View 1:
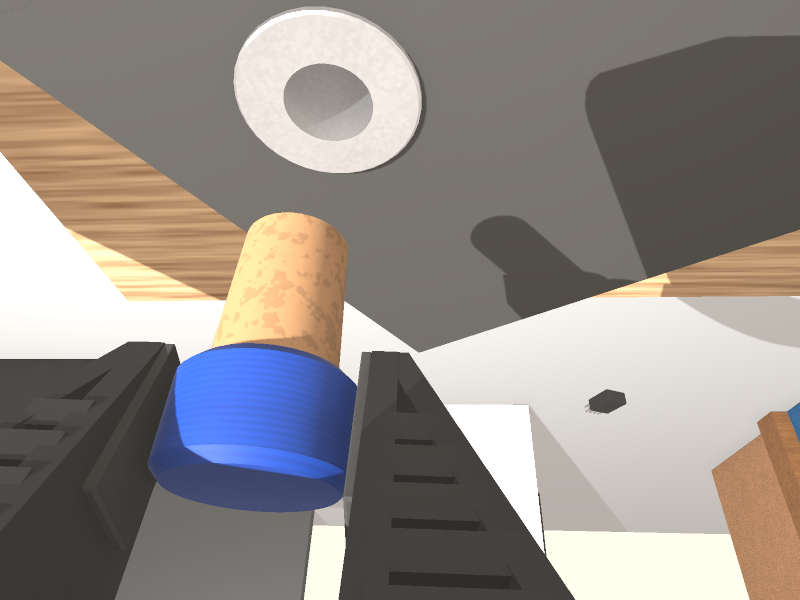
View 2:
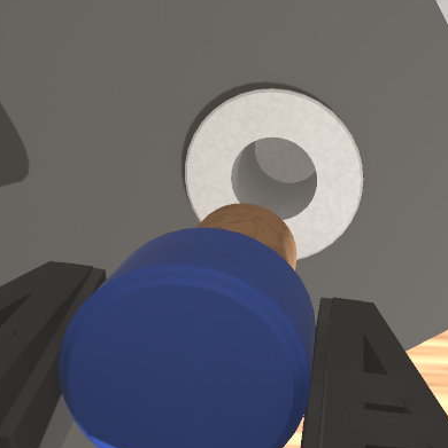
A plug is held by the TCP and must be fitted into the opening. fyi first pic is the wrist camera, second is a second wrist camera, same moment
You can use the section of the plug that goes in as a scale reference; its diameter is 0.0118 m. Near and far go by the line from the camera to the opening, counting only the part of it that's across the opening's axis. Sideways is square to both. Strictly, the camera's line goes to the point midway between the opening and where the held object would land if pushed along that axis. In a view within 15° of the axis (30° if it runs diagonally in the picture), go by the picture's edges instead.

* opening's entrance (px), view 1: (328, 104)
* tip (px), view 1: (298, 247)
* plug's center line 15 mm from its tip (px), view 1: (274, 372)
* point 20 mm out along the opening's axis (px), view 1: (309, 208)
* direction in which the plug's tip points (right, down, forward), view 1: [0.03, -0.82, 0.58]
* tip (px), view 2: (244, 253)
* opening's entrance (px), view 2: (274, 179)
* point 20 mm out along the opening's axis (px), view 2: (255, 218)
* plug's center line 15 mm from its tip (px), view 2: (215, 316)
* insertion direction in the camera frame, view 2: [-0.03, -0.28, 0.96]
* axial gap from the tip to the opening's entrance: 27.4 mm
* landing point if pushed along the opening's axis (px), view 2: (273, 190)
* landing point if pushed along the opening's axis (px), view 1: (326, 95)
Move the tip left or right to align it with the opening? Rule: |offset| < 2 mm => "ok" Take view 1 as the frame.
ok
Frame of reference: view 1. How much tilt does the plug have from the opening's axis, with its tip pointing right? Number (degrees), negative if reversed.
0.0
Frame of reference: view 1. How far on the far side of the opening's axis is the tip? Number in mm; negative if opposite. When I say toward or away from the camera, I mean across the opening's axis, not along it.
-1.5
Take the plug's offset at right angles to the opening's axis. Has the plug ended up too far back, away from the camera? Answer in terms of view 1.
No
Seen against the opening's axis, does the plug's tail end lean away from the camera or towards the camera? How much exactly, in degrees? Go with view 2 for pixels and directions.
0.0 degrees
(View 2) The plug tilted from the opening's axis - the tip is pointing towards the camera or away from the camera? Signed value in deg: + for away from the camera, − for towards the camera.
0.0
